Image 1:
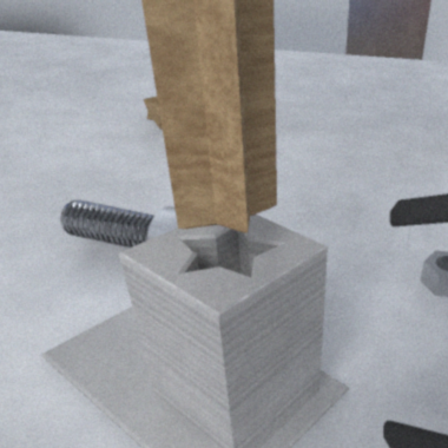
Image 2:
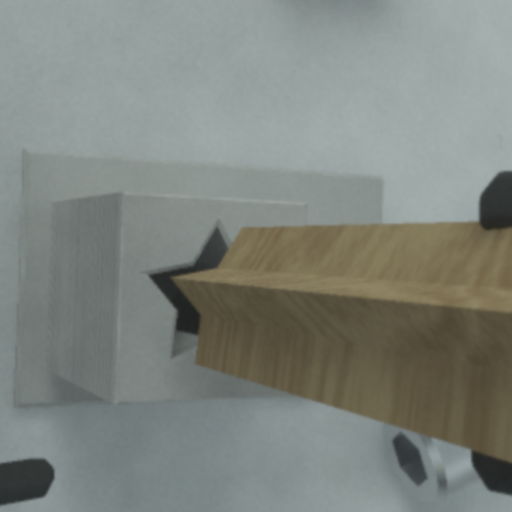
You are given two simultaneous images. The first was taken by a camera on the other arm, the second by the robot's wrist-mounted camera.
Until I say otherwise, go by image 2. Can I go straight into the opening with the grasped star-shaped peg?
Yes. It's lined up and straight, so push it straight in.
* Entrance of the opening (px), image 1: [227, 248]
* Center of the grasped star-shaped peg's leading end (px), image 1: [223, 212]
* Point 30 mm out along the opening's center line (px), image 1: [214, 116]
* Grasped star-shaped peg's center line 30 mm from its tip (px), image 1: [210, 64]
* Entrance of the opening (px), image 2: [216, 299]
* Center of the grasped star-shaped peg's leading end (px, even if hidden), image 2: [236, 302]
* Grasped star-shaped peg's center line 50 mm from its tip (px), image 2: [395, 324]
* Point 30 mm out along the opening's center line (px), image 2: [291, 309]
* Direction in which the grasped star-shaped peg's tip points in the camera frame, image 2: [-0.49, 0.00, 0.87]
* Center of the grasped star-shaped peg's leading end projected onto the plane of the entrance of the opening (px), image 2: [216, 299]
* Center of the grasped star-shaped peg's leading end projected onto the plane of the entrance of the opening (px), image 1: [227, 248]
